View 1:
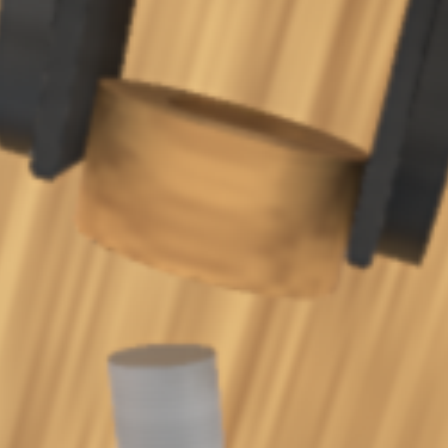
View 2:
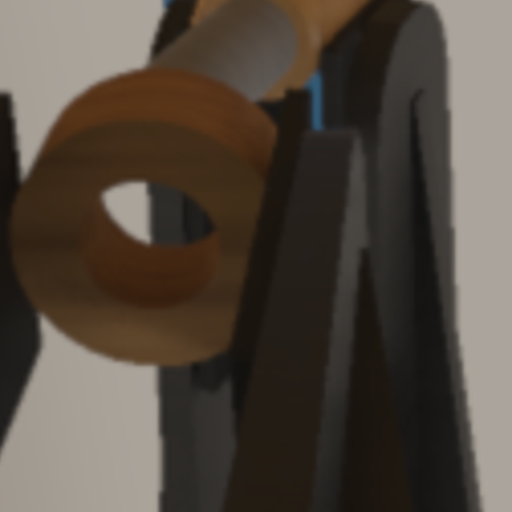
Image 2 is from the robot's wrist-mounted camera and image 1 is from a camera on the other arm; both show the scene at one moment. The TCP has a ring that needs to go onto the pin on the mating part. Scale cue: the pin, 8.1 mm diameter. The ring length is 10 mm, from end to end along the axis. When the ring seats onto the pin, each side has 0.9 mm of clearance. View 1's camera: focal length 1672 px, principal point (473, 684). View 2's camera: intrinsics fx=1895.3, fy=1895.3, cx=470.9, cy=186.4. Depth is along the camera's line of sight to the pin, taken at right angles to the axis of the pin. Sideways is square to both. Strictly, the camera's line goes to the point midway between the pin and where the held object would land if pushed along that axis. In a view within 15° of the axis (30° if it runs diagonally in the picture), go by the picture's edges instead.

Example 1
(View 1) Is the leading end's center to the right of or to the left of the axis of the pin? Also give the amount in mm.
right, 3.9 mm

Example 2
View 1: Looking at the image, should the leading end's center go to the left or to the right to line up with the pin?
left

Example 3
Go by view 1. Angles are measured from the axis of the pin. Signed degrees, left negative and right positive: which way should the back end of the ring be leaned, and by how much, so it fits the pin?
-17°

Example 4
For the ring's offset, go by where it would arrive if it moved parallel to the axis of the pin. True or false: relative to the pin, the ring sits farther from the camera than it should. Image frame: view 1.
False
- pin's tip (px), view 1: (161, 355)
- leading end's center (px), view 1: (207, 256)
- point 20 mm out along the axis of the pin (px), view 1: (133, 70)
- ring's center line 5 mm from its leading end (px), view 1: (222, 187)
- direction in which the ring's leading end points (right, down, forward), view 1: [-0.27, 0.89, 0.38]
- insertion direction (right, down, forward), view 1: [0.02, 0.91, 0.41]
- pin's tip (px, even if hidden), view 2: (157, 123)
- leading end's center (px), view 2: (168, 187)
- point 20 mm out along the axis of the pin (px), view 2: (31, 235)
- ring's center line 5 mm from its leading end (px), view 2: (158, 216)
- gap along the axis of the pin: 7.4 mm
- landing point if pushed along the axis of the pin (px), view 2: (208, 148)
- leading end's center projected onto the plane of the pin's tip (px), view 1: (216, 358)
